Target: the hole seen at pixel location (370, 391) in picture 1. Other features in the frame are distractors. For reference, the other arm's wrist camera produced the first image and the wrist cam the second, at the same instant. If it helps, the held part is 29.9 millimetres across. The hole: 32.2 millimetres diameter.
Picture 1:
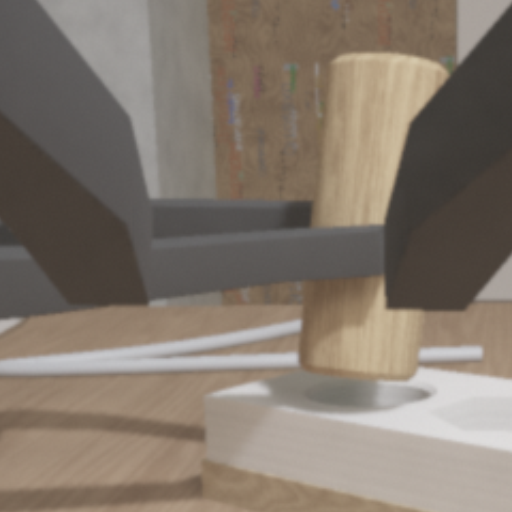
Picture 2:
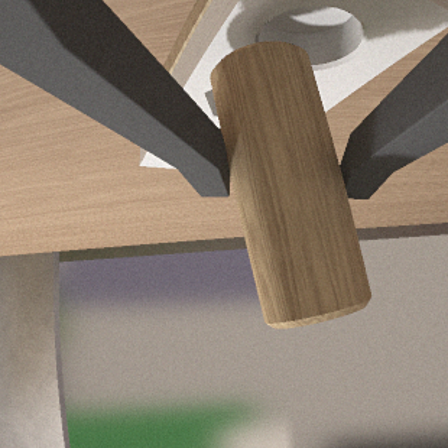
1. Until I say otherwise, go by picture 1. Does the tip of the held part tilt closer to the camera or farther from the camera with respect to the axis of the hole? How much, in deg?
closer, 9 degrees
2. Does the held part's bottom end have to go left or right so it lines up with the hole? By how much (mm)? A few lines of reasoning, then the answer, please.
Tip at x=356, y=375, hole at x=370, y=391
Gap along the axis ≈ 7.8 mm
Pushed straight in, it lands at x=356, y=406
Its miss has a component of 13.8 px left
Scale that way ≈ 3.91 px/mm
Offset = 13.8 / 3.91 = 3.5 mm
Answer: right, 3.5 mm
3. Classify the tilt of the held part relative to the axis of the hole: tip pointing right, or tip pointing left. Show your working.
Tip at x=356, y=375
50 mm back along its center line: x=378, y=171
If it were straight, that would be at x=352, y=169
The difference has a component of 26.1 px right
At about 4.17 px/mm, that's 26.1 / 4.17 = 6.3 mm
Its back end leans asin(6.3 / 50) = 7° that way, so its tip points left
Answer: left
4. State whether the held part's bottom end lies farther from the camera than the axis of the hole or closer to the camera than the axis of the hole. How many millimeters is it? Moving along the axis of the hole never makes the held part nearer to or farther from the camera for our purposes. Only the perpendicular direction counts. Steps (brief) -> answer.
Picture 1: tip at x=356, y=375, hole at x=370, y=391
Picture 2: tip at x=258, y=64, hole at x=312, y=41
Let g be the gap along the axis, d the offset away from picture 1's camera, and s the offset to the right in picture 1
s ≈ -3.5 mm
In picture 1 it looks 4.0 mm out along the axis: 0.98 g + 0.22 d = 4.0
In picture 2 it looks -16.5 mm across the axis (right is positive): 1.0 d + 0.07 s = -16.5
Solving: g = 7.7 mm, d = -16.3 mm
Answer: closer, 16.3 mm
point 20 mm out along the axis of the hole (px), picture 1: x=369, y=315
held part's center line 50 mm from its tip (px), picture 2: x=298, y=226
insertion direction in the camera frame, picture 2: [-0.06, -0.99, 0.15]
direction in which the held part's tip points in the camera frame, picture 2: [-0.23, -0.97, 0.05]
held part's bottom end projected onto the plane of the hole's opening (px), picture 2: x=257, y=43
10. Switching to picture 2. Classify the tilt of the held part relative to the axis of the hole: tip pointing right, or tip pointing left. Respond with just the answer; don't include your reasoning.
left
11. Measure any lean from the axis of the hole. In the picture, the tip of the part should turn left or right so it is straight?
right
